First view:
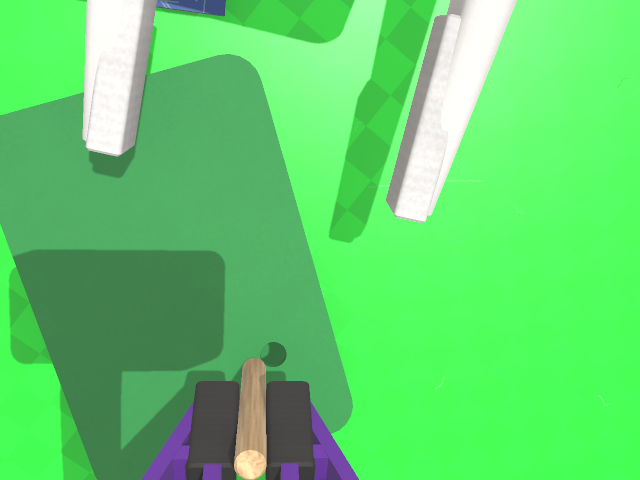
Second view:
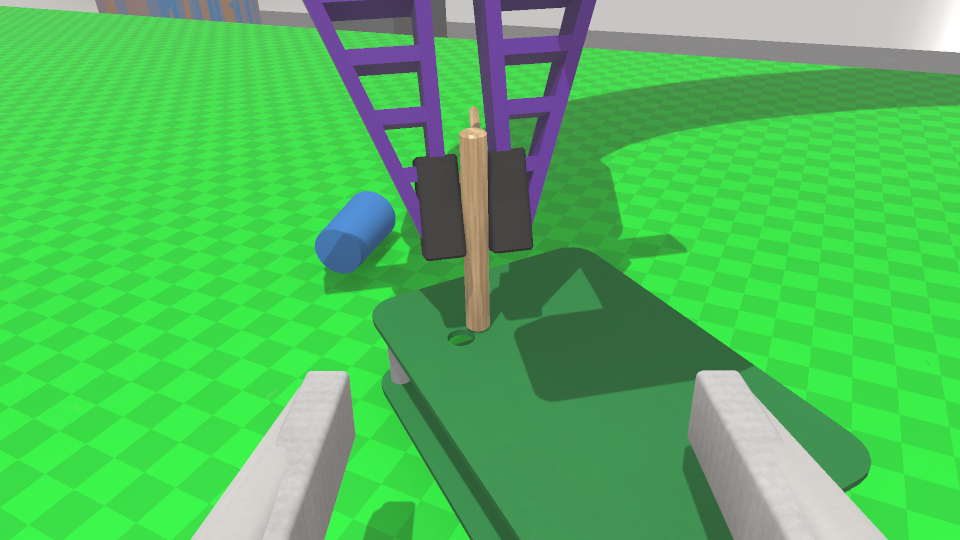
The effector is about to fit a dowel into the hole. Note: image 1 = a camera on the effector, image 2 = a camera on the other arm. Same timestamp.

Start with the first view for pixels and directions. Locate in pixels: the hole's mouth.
[273, 354]
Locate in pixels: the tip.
[254, 368]
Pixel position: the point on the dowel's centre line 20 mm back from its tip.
[252, 404]
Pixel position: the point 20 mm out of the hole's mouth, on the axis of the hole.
[275, 389]
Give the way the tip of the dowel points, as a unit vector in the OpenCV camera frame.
[-0.08, -0.17, 0.98]
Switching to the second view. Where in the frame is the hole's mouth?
[461, 337]
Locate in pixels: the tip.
[478, 326]
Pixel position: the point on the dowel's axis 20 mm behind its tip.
[476, 247]
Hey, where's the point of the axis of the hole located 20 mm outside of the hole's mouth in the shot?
[456, 257]
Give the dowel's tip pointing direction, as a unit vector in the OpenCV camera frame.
[0.02, 0.86, 0.51]
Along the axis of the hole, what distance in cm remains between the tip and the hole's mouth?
0.0 cm
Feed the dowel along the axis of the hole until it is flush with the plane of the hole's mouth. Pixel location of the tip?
[478, 326]
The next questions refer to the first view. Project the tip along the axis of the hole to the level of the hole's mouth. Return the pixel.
[254, 367]
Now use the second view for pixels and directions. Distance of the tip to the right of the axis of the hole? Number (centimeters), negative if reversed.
0.4
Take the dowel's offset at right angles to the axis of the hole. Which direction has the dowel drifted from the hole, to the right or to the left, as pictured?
It has drifted to the right.
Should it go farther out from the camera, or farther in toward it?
Farther in toward the camera, 4 mm.
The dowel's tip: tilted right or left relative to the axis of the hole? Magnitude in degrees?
Left, 1 degree
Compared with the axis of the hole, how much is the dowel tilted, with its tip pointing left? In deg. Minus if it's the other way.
1
